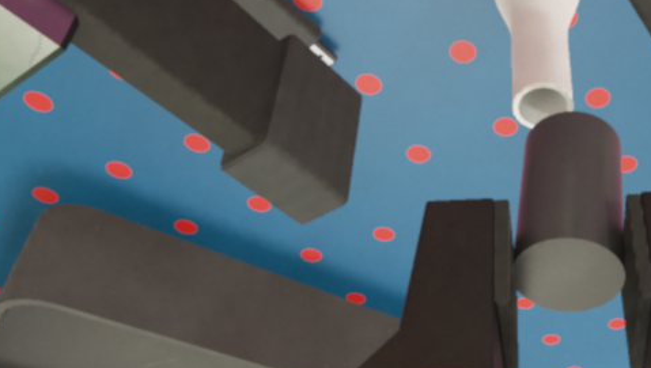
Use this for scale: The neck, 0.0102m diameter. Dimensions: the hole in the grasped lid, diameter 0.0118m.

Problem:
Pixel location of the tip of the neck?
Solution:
(542, 107)
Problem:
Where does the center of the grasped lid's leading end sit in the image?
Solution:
(573, 149)
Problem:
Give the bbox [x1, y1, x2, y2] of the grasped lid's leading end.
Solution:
[525, 110, 621, 184]
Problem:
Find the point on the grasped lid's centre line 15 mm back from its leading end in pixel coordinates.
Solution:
(570, 213)
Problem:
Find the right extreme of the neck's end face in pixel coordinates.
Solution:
(573, 105)
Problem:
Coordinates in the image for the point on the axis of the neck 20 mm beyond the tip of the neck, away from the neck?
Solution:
(547, 194)
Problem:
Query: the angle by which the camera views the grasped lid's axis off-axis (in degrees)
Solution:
40.0 deg
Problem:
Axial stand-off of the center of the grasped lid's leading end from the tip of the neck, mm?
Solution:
7.7 mm
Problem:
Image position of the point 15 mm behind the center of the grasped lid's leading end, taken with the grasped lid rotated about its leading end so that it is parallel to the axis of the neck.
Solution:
(578, 217)
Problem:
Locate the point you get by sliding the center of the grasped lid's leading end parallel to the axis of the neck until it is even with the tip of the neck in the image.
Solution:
(570, 118)
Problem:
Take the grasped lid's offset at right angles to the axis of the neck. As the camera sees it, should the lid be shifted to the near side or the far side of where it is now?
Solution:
the near side
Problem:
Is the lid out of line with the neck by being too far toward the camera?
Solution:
No
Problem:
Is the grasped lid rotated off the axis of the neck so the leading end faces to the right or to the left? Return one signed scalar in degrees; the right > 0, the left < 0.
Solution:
+4.6
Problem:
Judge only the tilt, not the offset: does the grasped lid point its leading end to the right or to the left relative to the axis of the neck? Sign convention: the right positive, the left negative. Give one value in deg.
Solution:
+4.6
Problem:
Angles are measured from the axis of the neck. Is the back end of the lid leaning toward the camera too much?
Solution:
Yes
